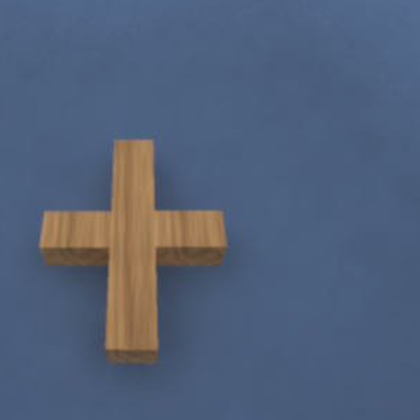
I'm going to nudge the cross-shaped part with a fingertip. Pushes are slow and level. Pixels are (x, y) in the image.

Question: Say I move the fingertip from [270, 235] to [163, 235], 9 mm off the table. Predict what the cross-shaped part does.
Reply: It slides along with almost no turn.
